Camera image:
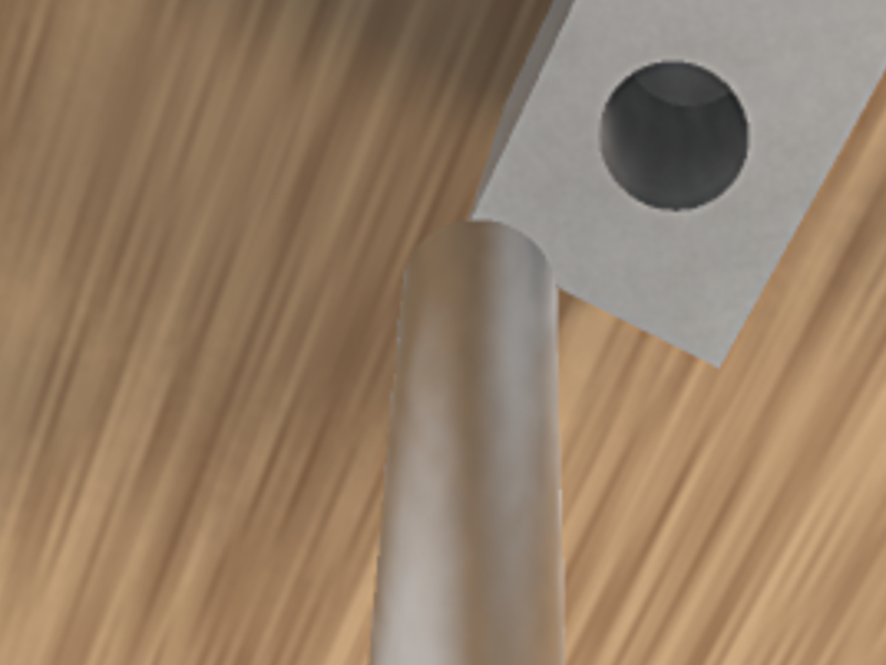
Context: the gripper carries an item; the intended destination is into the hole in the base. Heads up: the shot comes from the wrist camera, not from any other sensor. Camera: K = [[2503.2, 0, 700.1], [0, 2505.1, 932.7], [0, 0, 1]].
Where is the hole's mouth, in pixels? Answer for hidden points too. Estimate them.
(674, 137)
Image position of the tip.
(479, 293)
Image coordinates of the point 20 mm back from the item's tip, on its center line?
(475, 423)
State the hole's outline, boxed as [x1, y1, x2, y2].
[599, 61, 748, 210]
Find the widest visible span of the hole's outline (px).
151
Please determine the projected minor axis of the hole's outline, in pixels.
148
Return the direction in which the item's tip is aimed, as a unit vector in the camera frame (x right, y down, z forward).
[-0.06, -0.62, 0.78]
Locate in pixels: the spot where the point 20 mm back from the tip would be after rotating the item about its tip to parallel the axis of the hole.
(445, 411)
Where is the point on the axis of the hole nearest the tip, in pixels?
(657, 251)
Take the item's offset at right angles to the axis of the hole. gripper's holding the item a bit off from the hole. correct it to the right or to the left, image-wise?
to the right
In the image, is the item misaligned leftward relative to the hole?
Yes
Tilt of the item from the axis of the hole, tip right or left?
left
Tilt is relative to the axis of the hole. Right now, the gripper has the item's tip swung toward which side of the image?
Left
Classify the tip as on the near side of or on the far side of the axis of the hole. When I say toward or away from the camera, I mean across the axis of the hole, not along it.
far side
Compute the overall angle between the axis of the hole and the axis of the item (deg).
6
